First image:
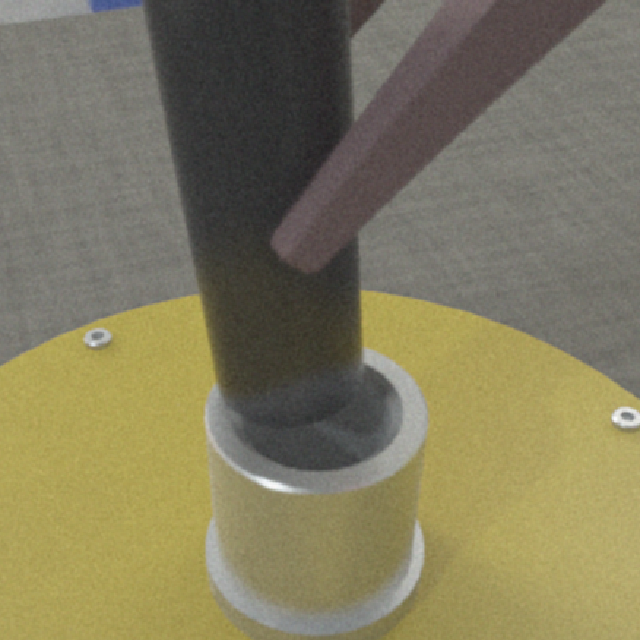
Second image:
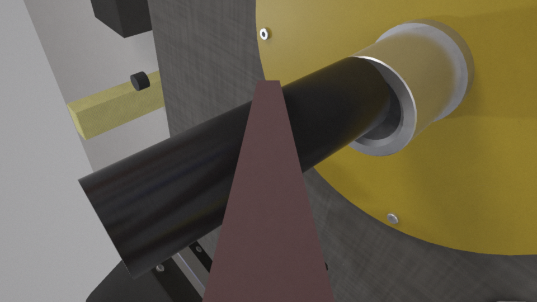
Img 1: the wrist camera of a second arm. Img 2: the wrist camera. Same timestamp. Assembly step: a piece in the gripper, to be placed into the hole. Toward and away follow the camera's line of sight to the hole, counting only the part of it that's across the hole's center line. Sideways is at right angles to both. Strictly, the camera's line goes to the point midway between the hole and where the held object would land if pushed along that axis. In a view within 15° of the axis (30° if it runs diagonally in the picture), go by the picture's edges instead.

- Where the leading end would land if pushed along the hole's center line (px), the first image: x=290, y=386
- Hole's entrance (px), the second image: x=363, y=109
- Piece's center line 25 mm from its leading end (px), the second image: x=299, y=125
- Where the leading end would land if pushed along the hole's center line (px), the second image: x=363, y=90

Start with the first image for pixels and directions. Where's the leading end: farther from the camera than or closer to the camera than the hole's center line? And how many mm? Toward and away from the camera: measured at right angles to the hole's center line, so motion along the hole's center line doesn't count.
5 mm farther
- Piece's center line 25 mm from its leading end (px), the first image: x=275, y=247

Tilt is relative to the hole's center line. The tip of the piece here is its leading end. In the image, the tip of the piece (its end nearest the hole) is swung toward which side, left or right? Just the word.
right
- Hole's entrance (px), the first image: x=316, y=408
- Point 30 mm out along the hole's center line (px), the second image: x=304, y=150
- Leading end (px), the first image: x=290, y=371
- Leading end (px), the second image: x=357, y=93
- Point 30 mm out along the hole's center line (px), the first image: x=318, y=249

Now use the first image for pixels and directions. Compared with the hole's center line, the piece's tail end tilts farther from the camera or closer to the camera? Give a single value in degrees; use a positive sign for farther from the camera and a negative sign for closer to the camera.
-4

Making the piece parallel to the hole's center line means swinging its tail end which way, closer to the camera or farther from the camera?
Farther
